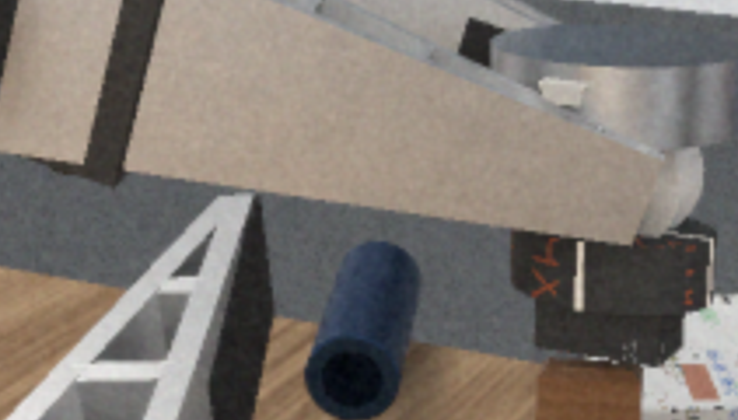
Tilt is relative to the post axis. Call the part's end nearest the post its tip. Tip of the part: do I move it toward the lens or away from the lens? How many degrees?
Away from the lens, 4°

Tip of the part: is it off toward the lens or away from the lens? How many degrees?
Toward the lens, 4°

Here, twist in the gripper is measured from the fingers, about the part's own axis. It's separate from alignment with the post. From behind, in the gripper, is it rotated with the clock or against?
with

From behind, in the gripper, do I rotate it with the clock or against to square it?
against

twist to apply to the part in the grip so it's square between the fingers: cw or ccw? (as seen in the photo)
ccw

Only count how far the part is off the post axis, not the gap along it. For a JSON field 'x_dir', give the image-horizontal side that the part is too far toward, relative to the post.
right

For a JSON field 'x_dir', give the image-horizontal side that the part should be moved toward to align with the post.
left

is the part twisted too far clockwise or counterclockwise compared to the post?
clockwise

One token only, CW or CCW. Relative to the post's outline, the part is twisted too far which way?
CW
